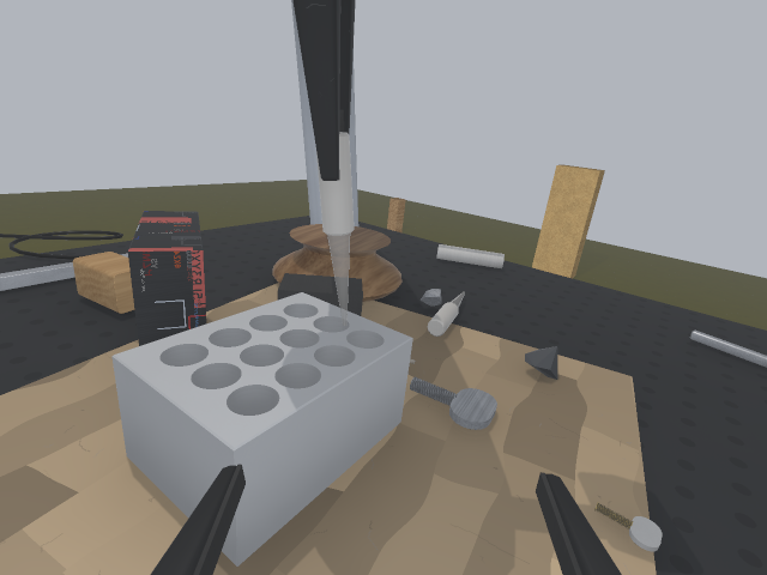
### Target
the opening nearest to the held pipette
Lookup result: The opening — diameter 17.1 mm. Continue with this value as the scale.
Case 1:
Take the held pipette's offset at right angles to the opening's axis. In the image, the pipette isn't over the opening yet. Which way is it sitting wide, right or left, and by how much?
Right, 6.4 mm

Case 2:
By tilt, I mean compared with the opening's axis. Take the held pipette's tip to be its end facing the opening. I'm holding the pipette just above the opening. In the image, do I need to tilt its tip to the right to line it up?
No

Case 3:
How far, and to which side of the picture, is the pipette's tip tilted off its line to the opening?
7° to the right

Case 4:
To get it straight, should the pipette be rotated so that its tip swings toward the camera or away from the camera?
Toward the camera

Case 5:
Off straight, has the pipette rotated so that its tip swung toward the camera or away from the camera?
Away from the camera

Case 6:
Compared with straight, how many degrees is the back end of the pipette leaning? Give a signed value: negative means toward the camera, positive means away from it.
-3°
